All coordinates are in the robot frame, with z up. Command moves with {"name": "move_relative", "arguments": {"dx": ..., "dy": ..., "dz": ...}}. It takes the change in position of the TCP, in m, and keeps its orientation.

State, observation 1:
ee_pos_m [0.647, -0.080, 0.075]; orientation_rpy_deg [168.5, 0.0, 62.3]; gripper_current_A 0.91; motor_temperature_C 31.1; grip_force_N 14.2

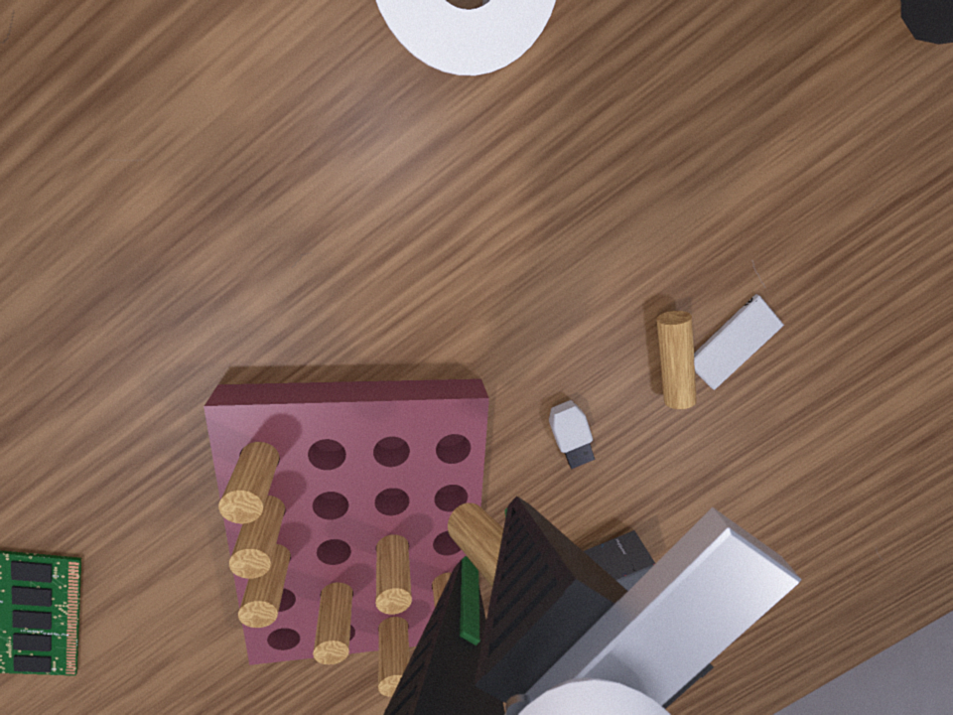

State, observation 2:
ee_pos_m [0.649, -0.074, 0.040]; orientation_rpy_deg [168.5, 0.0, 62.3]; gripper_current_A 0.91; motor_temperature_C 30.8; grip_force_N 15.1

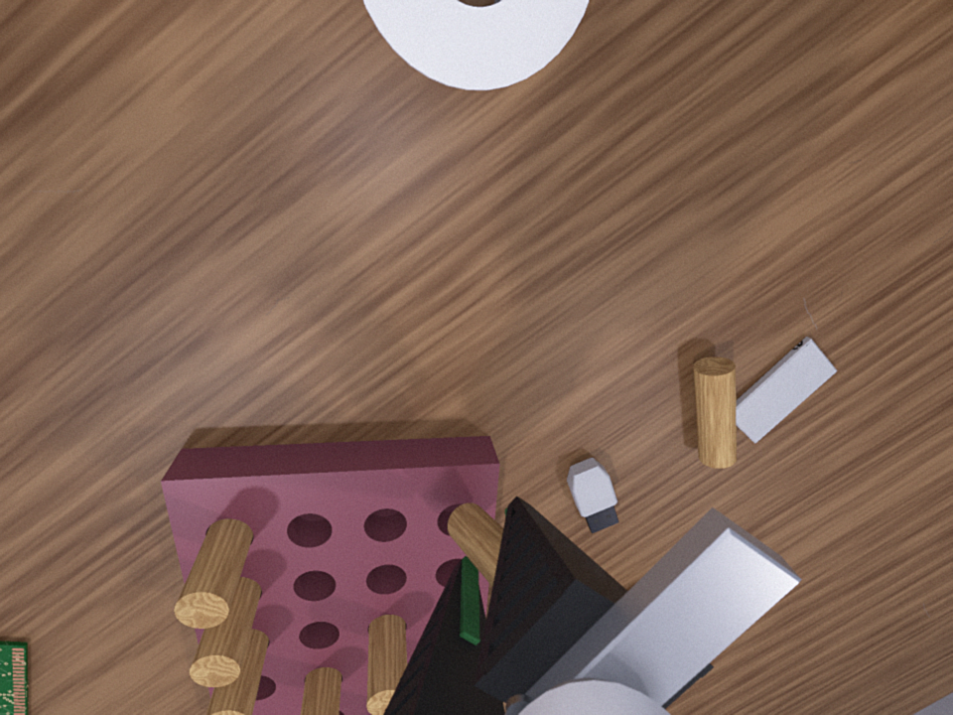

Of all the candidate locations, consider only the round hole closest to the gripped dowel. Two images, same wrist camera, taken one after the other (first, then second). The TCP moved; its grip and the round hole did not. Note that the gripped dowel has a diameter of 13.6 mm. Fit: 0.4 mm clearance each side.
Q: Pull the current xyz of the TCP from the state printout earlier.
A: [0.649, -0.074, 0.040]
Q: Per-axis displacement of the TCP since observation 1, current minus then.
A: [0.002, 0.006, -0.035]
